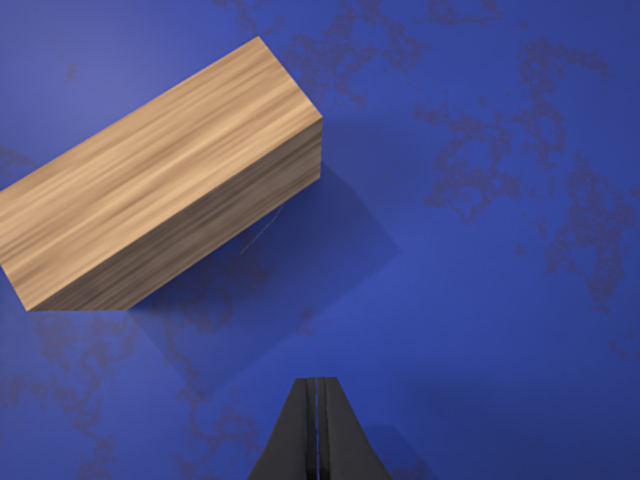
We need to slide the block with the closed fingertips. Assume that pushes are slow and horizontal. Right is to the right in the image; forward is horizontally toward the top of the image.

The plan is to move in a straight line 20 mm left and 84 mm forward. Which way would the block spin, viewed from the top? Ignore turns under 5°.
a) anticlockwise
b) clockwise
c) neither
a

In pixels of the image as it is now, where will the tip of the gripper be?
[251, 86]

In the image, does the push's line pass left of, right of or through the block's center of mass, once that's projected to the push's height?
Right of it

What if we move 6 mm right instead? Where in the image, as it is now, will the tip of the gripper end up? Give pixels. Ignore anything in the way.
[338, 384]

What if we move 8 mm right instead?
[346, 384]

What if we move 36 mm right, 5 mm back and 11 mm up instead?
[479, 416]

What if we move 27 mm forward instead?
[316, 278]
